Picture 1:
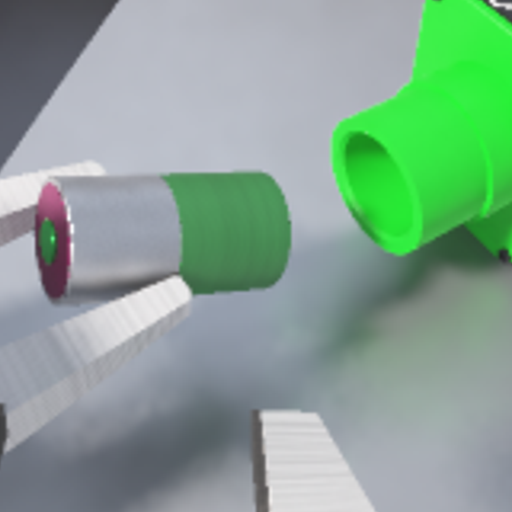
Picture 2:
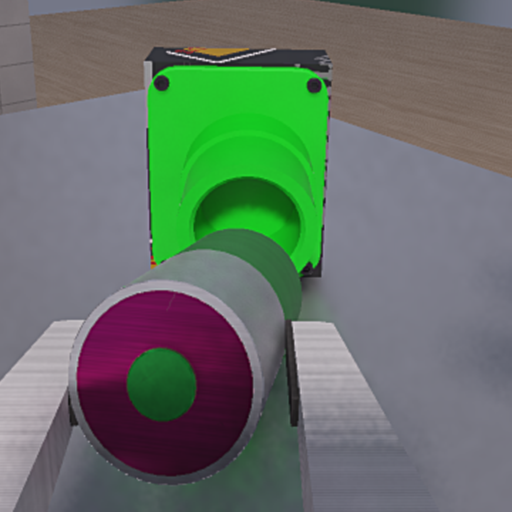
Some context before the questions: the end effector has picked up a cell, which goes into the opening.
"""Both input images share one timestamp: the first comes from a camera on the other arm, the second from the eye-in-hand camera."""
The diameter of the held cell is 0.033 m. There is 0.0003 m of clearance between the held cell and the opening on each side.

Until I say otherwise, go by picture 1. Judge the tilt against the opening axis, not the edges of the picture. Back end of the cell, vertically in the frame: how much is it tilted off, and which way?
19.1°, up

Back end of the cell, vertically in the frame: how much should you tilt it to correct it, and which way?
19.1°, down

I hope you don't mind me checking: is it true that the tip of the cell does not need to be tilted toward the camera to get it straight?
No

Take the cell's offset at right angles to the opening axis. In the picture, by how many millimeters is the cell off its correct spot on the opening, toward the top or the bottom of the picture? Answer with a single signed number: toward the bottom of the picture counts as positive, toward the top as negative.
-3.2 mm

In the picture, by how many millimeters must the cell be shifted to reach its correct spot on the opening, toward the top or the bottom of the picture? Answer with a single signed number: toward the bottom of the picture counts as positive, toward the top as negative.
+3.2 mm
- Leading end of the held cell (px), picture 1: (261, 230)
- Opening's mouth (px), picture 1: (374, 187)
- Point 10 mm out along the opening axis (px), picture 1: (347, 200)
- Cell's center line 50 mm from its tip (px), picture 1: (92, 239)
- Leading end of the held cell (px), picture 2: (237, 293)
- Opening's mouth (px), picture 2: (247, 230)
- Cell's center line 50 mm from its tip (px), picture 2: (181, 359)
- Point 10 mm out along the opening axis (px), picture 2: (247, 246)
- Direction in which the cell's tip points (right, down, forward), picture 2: [0.15, 0.03, 0.99]
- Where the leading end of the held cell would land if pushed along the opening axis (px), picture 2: (239, 223)
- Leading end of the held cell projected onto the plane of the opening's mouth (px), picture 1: (370, 177)
